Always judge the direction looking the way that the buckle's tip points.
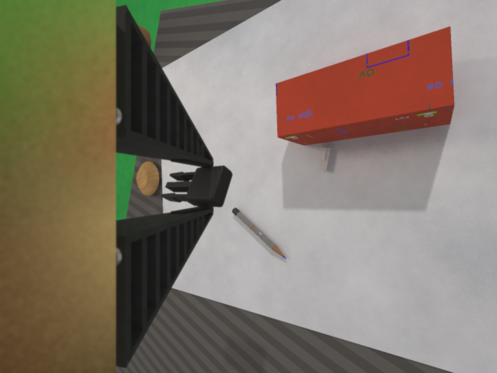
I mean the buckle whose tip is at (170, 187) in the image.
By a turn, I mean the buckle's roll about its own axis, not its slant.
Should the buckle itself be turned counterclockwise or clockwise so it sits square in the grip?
counterclockwise

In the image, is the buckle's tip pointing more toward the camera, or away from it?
away
